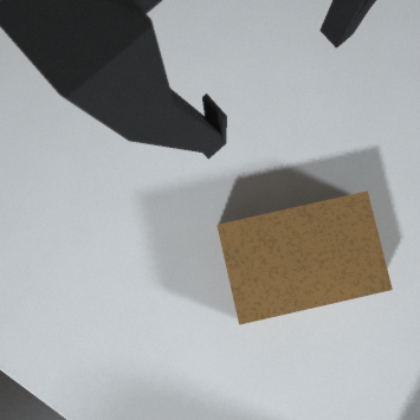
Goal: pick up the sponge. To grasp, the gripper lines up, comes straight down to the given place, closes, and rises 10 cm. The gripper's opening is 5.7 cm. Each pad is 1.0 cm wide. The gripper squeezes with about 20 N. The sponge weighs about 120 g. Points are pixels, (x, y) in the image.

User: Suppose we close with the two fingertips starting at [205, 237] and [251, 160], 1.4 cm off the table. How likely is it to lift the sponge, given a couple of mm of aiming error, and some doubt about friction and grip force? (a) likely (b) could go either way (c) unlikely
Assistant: c
